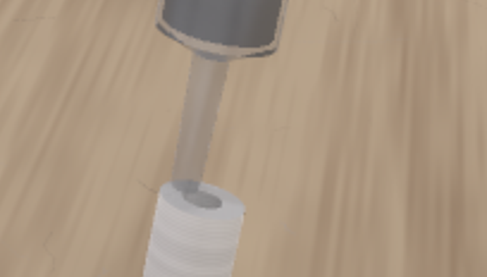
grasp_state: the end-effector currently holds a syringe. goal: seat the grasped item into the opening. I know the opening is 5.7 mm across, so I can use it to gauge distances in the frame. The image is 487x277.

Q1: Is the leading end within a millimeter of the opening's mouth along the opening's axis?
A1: yes
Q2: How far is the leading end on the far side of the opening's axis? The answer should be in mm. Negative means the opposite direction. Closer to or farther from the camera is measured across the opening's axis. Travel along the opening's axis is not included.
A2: 2.5
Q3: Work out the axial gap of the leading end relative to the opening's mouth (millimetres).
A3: 0.2
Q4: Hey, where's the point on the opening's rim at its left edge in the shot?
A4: (181, 194)
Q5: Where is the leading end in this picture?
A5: (184, 186)
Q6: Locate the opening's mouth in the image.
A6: (202, 199)
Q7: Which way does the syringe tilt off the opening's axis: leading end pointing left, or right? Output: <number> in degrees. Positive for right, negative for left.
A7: 0
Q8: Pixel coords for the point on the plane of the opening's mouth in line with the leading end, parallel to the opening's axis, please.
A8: (184, 187)
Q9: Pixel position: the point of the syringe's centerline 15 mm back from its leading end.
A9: (205, 87)
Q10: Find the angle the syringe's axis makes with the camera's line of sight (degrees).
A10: 65
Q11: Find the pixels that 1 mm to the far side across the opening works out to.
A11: 2.9
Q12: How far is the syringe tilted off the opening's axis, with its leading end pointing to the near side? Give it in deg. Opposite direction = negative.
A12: -2
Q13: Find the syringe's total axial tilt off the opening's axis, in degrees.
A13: 2
